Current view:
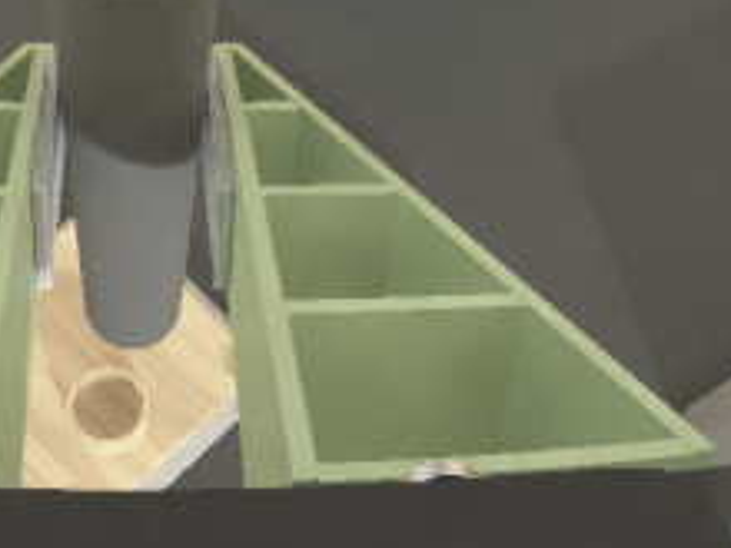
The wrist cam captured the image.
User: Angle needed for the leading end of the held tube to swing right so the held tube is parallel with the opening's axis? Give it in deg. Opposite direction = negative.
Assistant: 1
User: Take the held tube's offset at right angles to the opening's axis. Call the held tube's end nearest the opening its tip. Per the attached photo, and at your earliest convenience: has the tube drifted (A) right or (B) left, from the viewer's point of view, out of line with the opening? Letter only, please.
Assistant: A
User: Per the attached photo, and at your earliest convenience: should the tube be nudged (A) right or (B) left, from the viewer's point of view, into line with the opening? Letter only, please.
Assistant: B
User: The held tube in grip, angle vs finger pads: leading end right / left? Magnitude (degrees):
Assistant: 0 degrees
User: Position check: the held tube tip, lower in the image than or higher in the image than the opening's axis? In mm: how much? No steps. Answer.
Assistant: 2 mm higher
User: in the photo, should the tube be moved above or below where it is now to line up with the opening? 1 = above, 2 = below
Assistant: 2
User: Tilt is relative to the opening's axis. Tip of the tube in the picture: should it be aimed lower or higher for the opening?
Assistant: higher
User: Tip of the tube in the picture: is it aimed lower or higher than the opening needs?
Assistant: lower
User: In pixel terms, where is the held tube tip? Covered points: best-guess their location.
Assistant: (132, 303)
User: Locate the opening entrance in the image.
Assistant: (107, 406)
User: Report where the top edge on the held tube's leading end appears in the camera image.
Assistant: (132, 258)
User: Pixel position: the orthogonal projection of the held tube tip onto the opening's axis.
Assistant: (90, 313)
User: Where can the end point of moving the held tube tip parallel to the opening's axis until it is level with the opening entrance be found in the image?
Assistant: (137, 398)
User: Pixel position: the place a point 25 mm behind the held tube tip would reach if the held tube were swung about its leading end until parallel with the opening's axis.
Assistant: (130, 260)
